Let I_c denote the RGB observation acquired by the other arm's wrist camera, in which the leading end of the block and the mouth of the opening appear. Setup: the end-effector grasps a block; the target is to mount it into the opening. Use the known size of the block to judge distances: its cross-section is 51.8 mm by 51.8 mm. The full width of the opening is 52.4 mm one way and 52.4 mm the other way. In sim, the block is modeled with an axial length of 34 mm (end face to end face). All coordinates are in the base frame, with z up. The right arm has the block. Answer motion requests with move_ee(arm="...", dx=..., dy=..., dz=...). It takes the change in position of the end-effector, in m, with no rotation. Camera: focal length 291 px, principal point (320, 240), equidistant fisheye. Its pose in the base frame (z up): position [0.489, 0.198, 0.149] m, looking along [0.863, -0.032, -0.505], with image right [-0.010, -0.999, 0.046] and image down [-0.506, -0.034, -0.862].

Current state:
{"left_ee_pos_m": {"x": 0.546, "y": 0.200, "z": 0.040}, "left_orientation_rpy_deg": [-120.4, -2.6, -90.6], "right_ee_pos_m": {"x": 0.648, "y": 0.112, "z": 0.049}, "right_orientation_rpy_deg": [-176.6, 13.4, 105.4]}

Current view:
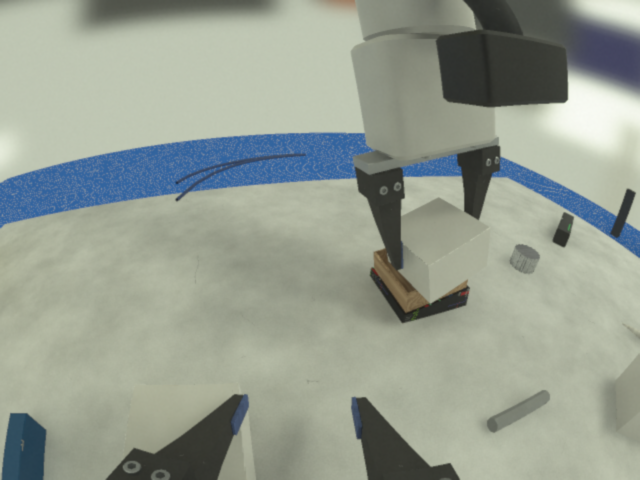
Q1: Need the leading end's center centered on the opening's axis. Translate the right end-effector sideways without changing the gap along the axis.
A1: move_ee(arm="right", dx=0.015, dy=0.008, dz=-0.001)
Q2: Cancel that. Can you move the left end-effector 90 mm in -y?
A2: move_ee(arm="left", dx=0.000, dy=-0.090, dz=0.000)
